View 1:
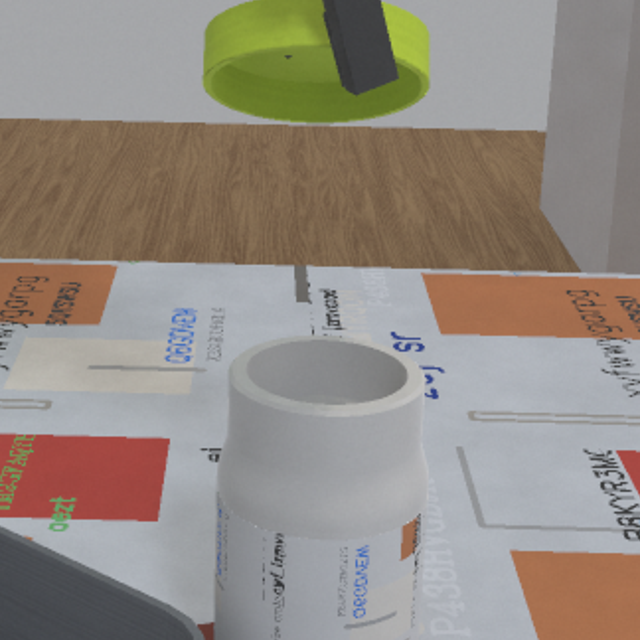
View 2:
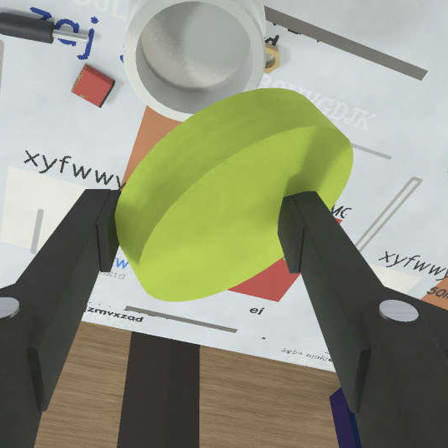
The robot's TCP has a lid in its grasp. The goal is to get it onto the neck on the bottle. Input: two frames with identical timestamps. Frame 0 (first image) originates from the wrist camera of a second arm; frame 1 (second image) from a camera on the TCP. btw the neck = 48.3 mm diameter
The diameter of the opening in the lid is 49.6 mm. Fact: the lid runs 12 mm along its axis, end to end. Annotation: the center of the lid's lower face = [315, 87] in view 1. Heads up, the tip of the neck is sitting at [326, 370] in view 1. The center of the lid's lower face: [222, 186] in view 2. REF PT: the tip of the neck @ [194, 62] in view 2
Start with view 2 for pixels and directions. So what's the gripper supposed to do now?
Tilt the lid's back end 29° left and 12° closer to the camera, pivoting on its leading end. Shift the lid 8 mm left and 3 mm farther from the camera. Then guide it straight on.
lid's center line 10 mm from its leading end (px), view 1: [316, 47]
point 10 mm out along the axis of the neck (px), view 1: [328, 332]
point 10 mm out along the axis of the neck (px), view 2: [194, 76]
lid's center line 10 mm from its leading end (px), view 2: [246, 218]
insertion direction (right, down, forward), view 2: [0.00, -0.69, 0.73]
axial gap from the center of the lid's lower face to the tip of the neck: 69 mm
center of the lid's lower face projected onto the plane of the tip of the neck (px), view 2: [217, 55]
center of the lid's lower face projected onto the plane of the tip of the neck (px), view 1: [305, 360]
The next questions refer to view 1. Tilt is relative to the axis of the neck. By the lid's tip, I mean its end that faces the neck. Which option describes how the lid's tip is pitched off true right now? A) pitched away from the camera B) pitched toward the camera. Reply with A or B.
B
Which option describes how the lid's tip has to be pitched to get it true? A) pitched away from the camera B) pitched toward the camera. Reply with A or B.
A
